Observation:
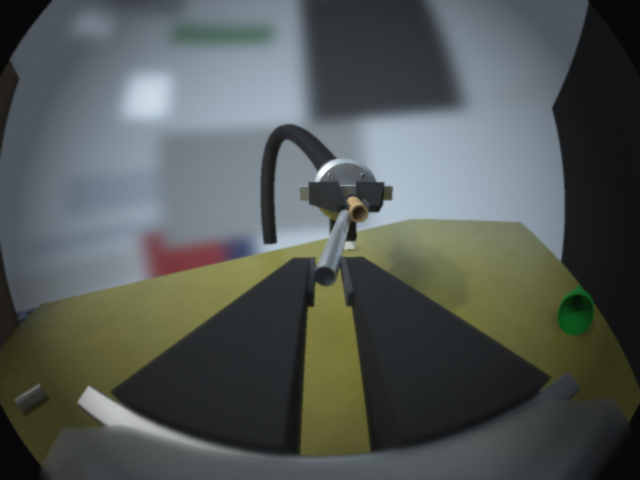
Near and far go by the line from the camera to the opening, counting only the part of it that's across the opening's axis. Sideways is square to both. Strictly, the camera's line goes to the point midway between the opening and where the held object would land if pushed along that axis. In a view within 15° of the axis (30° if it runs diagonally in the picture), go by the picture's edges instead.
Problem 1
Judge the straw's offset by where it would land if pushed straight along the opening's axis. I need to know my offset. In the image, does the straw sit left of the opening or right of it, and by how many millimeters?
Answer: Left of it, 9.5 mm
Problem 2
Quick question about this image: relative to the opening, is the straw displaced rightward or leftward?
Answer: It's displaced leftward.
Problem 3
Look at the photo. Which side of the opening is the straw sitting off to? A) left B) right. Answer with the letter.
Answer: A
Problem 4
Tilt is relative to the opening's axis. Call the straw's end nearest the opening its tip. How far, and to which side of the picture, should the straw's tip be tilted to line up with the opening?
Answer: 9.3° to the left
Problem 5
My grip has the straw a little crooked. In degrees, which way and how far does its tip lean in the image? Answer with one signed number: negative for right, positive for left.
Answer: -9.3°
